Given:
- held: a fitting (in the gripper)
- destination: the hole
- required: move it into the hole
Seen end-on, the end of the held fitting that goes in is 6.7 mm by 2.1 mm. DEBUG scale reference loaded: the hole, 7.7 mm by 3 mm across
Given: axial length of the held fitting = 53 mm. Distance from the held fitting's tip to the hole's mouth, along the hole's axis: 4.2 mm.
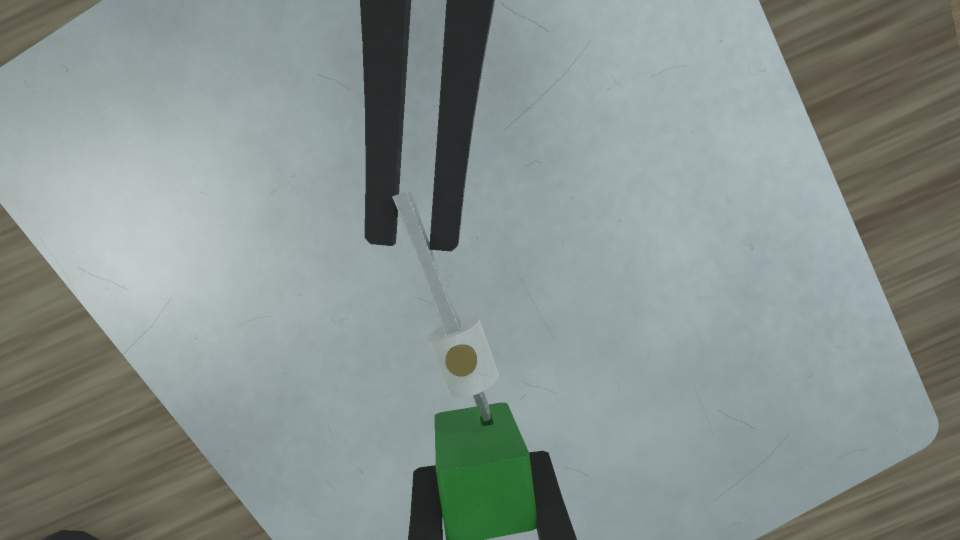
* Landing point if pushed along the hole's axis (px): (489, 433)
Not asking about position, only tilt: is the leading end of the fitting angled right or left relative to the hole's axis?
Right
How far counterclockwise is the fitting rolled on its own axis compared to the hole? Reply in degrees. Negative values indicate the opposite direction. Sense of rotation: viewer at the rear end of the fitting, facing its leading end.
-4
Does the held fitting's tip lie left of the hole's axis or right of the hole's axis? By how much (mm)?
0 mm
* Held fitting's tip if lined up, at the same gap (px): (484, 403)
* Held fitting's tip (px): (487, 416)
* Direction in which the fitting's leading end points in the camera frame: [0.34, 0.93, 0.14]
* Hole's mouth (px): (486, 419)
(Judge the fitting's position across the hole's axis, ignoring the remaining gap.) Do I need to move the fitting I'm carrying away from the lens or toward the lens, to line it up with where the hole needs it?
I need to move it away from the lens.
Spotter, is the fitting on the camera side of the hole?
Yes
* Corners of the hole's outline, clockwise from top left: (478, 415), (490, 413), (494, 424), (481, 426)
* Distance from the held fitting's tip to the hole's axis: 9 mm
